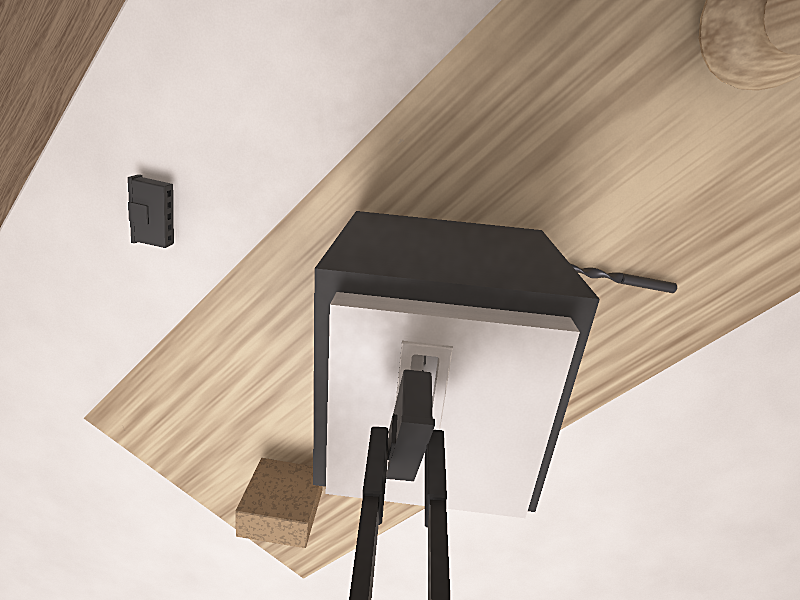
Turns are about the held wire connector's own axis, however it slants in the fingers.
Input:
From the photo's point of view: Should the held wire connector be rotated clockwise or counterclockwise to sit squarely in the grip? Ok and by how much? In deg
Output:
counterclockwise, 7.4°

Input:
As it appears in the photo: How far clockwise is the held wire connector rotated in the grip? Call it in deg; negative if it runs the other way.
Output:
+7.4

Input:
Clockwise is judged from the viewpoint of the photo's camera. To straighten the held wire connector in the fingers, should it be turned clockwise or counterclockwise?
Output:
counterclockwise

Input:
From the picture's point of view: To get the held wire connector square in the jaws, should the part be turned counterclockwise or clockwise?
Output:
counterclockwise
